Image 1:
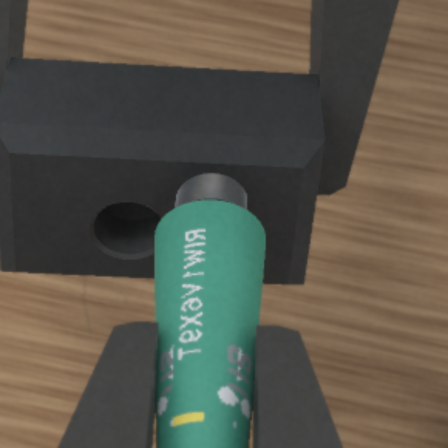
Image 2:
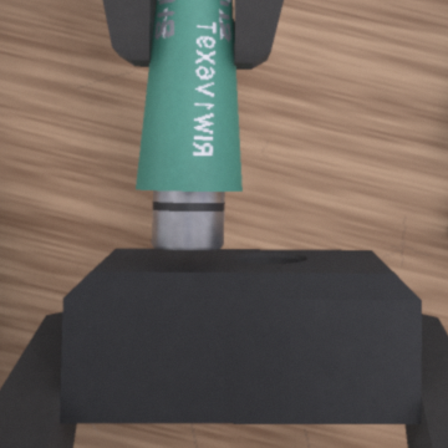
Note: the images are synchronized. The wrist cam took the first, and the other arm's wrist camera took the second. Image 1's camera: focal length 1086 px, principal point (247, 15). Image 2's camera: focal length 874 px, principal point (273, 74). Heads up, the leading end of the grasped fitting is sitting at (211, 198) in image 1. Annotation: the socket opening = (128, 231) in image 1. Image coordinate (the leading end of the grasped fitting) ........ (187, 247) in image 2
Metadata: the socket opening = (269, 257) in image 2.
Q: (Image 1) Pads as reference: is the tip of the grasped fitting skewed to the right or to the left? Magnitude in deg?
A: 0°

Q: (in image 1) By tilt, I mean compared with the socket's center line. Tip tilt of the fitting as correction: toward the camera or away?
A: As correction, the tip should be tilted 3° away from the camera.

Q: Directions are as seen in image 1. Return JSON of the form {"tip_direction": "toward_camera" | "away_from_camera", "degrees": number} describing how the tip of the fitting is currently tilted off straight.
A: {"tip_direction": "toward_camera", "degrees": 3}

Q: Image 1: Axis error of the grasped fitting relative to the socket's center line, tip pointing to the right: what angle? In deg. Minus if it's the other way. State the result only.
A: 0

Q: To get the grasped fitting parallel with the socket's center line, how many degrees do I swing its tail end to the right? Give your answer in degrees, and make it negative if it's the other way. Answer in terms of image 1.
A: 0

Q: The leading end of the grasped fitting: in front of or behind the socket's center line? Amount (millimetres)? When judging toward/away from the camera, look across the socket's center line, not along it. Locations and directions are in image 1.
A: in front, 8.4 mm
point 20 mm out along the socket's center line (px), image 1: (113, 361)
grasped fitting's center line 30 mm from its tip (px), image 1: (203, 422)
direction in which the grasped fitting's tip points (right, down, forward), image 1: [0.00, -0.58, 0.82]
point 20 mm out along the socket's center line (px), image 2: (271, 100)
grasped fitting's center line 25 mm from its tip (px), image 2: (193, 36)
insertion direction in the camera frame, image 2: [-0.01, 1.00, -0.06]
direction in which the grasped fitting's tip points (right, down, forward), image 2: [-0.02, 0.99, -0.11]
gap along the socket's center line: 2.4 mm
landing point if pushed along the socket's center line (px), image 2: (187, 267)
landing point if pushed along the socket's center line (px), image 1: (212, 184)

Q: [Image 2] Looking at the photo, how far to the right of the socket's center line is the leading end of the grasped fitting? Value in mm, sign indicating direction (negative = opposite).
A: -10.0

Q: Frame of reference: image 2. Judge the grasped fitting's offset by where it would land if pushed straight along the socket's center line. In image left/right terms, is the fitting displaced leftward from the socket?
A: Yes

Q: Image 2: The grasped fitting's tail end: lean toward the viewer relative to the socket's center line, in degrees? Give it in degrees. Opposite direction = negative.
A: -3

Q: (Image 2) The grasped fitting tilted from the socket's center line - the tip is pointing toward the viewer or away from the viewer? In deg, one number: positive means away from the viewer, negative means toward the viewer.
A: -3
